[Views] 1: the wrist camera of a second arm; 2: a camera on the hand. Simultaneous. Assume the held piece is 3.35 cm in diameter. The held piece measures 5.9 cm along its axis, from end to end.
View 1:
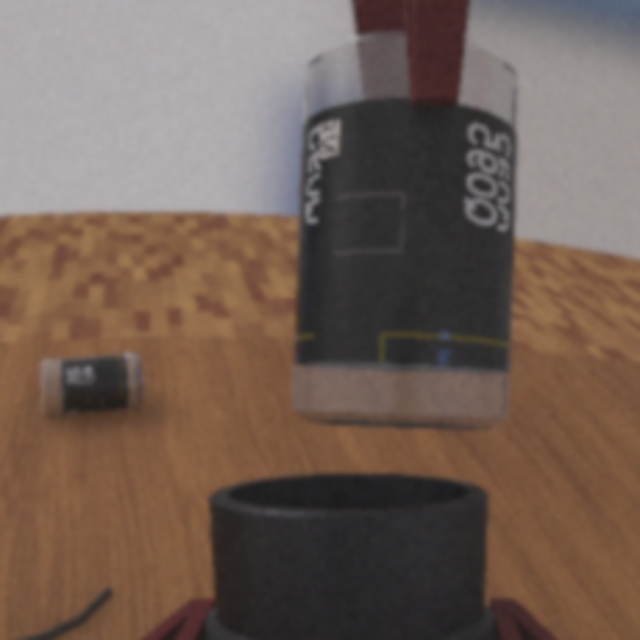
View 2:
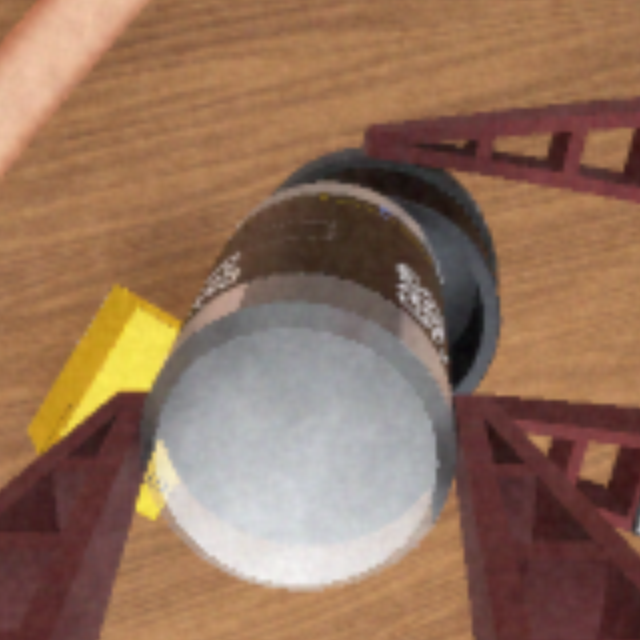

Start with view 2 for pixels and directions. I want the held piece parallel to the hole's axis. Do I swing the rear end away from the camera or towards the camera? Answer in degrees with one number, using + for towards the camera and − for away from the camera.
-2.1
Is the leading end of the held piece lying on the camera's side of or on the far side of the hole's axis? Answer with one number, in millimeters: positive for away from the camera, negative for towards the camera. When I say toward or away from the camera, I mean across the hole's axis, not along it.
-8.7
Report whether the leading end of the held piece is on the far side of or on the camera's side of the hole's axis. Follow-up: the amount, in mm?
camera's side, 8.7 mm
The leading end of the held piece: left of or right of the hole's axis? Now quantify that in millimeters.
left, 6.6 mm
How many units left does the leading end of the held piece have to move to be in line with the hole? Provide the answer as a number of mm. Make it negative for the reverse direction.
-6.6
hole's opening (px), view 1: x=348, y=489
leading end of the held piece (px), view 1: x=399, y=424
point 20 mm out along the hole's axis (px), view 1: x=347, y=355
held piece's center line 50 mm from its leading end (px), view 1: x=410, y=118
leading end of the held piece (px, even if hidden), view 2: x=329, y=289
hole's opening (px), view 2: x=370, y=322
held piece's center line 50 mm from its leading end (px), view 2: x=301, y=425
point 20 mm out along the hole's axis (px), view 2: x=370, y=373
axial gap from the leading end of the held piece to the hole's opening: 9.2 mm
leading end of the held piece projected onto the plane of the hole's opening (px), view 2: x=330, y=269
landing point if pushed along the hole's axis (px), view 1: x=399, y=482
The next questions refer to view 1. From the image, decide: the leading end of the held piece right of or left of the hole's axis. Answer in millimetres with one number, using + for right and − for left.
7.8
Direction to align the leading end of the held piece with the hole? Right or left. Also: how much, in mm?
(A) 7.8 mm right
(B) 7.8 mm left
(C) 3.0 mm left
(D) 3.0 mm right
B
